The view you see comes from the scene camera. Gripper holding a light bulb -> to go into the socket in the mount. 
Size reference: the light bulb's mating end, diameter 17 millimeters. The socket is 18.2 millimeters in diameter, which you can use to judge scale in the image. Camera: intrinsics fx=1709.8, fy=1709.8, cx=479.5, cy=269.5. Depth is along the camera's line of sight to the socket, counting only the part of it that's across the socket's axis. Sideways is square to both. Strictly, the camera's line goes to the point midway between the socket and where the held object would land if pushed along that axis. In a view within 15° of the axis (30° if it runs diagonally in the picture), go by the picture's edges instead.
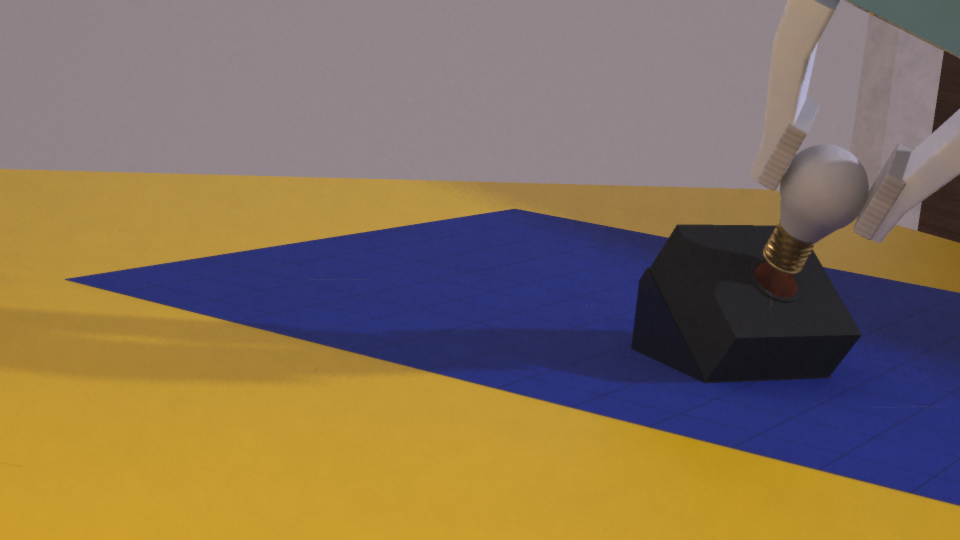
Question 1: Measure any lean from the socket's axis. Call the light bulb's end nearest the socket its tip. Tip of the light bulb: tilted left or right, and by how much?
Right by 4°

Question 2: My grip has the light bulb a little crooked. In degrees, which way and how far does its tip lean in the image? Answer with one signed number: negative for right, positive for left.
-4°

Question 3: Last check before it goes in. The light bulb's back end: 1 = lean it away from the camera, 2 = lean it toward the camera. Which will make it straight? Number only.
2

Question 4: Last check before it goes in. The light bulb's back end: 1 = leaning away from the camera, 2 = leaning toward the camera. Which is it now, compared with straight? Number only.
1

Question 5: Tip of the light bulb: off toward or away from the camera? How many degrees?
Toward, 4°

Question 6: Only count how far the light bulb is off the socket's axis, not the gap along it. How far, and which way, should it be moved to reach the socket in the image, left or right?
2.7 mm right

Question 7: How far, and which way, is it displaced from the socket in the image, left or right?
2.7 mm left

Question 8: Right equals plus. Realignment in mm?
2.7 mm

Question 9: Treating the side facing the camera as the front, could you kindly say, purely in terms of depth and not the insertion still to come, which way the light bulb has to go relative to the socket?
Toward the front

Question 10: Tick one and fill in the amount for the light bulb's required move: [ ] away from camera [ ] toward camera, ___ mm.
Toward camera, 4.4 mm

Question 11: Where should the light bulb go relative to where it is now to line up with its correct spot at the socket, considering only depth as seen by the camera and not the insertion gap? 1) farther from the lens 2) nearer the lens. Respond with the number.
2
